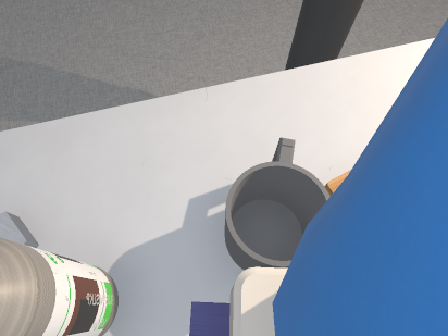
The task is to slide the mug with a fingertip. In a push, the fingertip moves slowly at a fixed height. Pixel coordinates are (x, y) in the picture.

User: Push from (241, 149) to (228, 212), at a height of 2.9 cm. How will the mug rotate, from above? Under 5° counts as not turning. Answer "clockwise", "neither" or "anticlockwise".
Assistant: anticlockwise
